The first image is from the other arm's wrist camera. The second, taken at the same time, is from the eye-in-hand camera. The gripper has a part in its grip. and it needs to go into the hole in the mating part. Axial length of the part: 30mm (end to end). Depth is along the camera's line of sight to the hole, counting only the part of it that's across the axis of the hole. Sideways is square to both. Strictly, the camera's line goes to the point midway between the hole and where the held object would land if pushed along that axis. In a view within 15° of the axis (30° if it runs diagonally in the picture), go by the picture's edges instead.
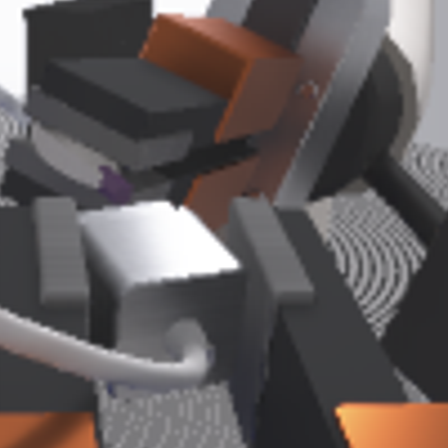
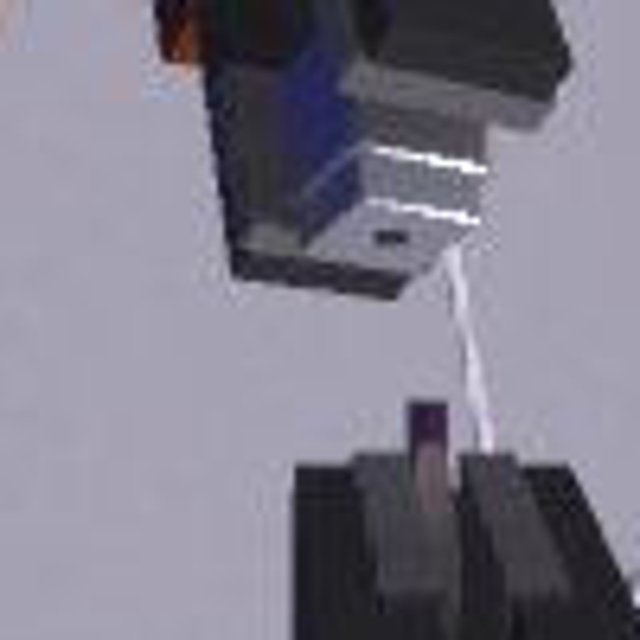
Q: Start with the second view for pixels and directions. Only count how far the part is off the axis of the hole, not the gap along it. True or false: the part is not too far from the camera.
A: True

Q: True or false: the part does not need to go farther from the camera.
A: False

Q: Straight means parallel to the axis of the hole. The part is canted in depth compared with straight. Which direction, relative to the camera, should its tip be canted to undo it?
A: Away from the camera

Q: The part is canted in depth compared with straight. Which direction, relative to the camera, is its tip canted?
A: Toward the camera

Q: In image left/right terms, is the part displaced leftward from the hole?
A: No
